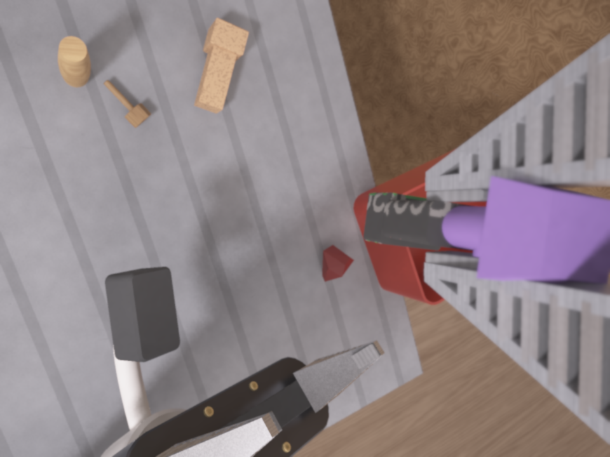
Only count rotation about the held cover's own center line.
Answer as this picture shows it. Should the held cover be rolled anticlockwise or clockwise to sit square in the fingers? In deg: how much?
anticlockwise, 7°
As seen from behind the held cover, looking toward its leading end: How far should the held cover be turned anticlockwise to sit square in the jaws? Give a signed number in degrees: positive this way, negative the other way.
7
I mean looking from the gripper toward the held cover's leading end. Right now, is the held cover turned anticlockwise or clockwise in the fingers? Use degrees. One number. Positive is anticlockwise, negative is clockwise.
-7
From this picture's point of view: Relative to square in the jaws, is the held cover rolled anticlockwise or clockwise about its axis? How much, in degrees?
clockwise, 7°
